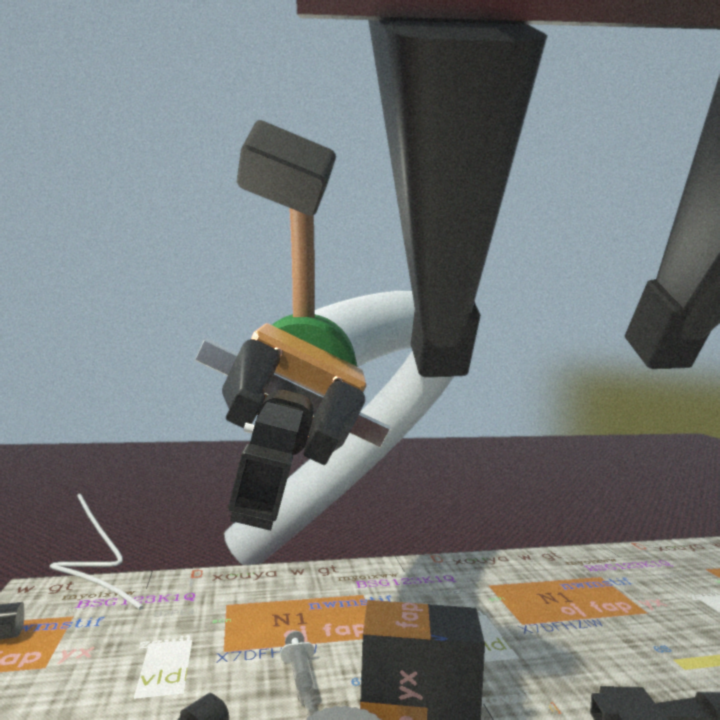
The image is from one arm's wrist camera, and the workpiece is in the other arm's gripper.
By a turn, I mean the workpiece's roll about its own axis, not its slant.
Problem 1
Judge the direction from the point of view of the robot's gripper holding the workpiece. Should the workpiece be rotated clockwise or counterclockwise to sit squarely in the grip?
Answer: Counterclockwise
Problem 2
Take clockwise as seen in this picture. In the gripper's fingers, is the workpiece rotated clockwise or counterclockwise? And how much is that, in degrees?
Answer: Counterclockwise, 11°
